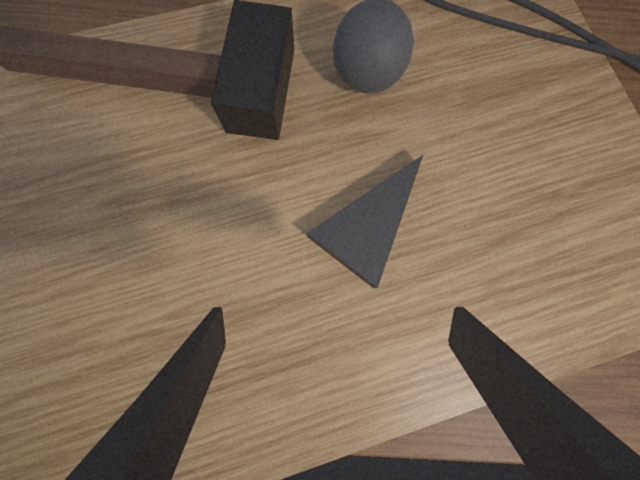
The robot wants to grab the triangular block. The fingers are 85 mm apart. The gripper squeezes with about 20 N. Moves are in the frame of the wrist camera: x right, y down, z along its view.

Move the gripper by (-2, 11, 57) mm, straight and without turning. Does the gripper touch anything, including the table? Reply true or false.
false
